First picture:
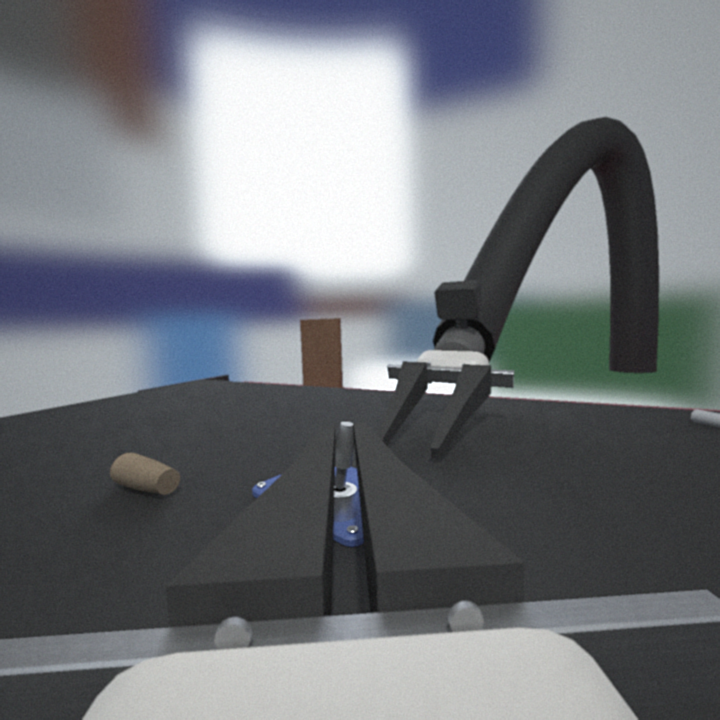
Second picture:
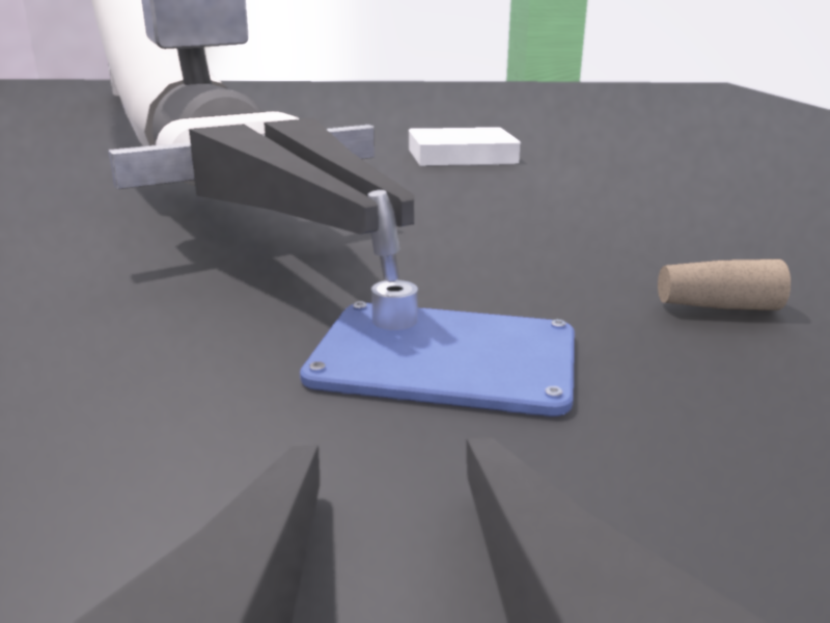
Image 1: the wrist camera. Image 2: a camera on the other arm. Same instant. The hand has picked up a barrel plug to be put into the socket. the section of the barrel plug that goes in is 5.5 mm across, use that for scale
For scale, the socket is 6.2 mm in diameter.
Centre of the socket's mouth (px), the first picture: [340, 489]
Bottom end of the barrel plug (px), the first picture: [339, 486]
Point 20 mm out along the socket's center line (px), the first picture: [338, 449]
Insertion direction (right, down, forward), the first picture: [0.03, 0.99, 0.10]
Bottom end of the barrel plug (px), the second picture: [391, 280]
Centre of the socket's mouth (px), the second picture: [394, 288]
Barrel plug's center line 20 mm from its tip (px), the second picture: [382, 225]
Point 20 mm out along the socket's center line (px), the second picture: [394, 232]
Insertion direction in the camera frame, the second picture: [-0.01, 0.91, 0.41]
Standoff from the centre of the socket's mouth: 0.0024 m
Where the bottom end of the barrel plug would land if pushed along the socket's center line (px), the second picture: [391, 286]
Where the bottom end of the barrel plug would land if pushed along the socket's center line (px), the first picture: [339, 491]
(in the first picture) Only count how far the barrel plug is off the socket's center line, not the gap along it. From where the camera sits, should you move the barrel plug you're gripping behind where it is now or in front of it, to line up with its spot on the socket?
Behind
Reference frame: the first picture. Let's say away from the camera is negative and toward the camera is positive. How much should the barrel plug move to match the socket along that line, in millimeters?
-2.0 mm
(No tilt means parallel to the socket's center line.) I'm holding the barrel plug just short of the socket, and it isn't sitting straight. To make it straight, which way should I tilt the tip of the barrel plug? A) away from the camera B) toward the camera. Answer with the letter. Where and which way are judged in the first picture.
B
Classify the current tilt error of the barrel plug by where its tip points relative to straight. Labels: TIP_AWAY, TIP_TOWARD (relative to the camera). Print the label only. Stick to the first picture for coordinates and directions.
TIP_AWAY
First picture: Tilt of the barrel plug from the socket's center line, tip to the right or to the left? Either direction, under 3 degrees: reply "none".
Left
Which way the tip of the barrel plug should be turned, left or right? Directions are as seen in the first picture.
It should be turned to the right.
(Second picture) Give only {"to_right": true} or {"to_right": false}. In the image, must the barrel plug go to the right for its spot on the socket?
{"to_right": true}
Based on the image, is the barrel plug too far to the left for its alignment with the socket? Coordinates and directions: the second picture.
Yes
